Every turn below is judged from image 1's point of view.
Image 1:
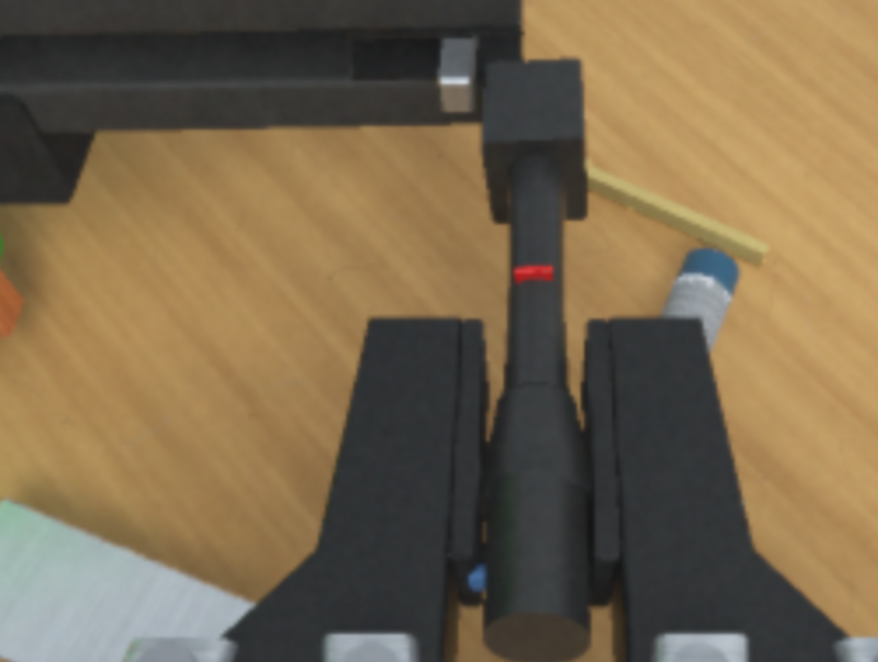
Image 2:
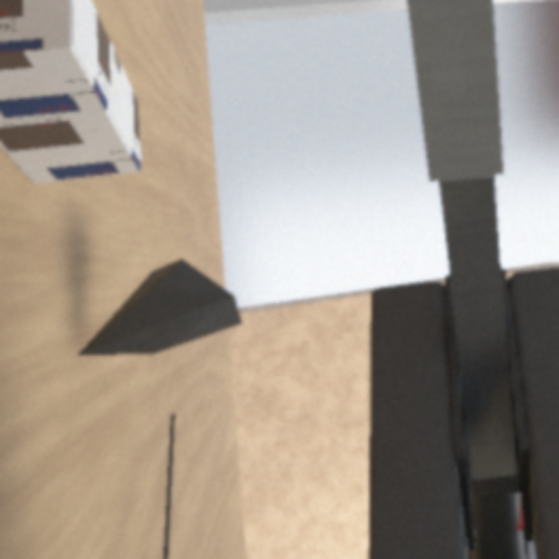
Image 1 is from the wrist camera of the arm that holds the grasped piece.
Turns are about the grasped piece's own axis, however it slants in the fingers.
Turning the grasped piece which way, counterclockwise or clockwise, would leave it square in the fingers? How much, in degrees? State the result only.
4° clockwise

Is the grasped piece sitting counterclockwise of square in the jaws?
yes
